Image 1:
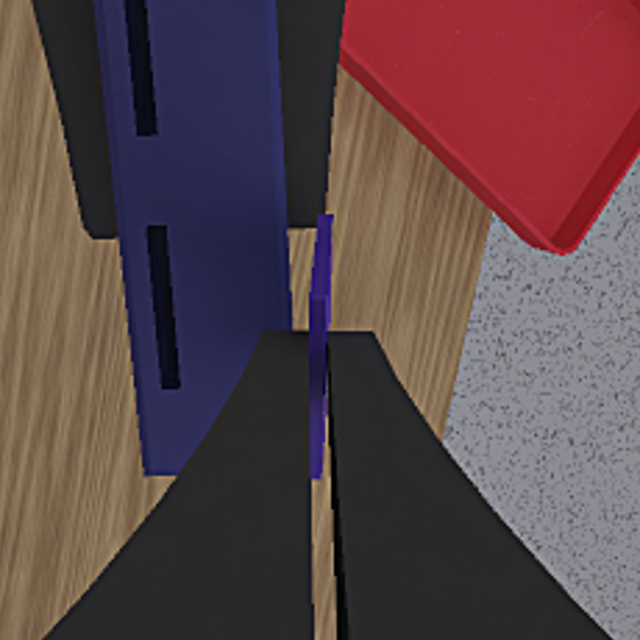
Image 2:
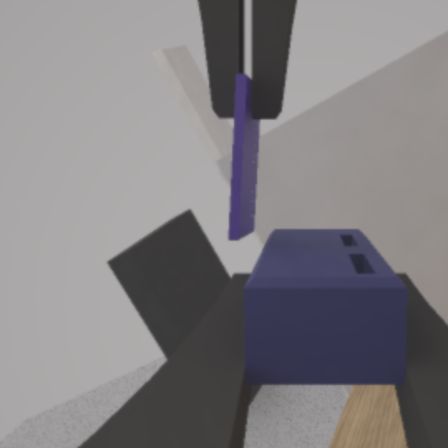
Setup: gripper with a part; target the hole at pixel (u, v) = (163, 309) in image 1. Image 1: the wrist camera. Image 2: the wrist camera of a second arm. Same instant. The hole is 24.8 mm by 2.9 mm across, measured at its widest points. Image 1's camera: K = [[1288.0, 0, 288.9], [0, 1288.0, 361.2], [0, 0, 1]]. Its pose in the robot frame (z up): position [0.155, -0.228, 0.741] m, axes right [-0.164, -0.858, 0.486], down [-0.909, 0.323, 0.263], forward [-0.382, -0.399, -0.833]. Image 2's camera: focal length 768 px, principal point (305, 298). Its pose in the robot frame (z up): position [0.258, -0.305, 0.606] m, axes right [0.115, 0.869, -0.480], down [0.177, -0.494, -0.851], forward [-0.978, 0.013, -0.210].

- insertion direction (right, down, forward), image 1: [-0.01, -0.39, 0.92]
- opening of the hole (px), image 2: (348, 239)
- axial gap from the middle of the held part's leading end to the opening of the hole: 1 mm
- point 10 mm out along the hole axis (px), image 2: (348, 193)
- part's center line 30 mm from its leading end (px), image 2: (249, 91)
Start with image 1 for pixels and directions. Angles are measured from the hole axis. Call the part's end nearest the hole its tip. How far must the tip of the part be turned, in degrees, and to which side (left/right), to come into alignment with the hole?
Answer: 4 degrees, left
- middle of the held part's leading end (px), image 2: (242, 235)
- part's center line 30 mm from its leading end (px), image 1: (316, 384)
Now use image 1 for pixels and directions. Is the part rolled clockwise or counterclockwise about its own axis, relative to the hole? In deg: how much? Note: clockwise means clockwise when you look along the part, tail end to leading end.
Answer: clockwise, 4°
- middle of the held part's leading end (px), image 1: (323, 295)
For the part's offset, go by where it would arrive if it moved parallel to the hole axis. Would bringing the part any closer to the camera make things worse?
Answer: Yes
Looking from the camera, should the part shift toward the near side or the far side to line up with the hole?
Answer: Far side
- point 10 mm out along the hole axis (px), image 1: (157, 335)
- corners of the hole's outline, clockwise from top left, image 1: (145, 226), (166, 225), (181, 388), (161, 389)
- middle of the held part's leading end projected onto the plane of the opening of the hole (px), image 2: (242, 240)
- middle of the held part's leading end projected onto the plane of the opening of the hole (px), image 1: (323, 293)
